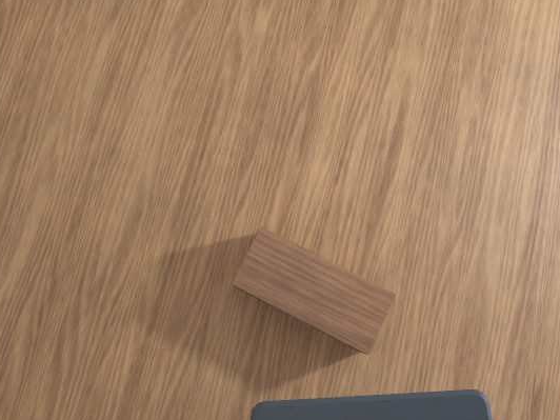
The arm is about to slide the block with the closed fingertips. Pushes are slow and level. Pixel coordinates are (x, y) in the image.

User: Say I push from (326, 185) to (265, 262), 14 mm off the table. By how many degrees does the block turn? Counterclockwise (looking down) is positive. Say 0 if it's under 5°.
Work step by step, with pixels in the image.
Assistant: In the image, it goes mostly down.
The center of mass is at (311, 290).
The push's line passes left of the center of mass.
Pushing down, left of the center of mass, turns it counterclockwise.
Answer: 25
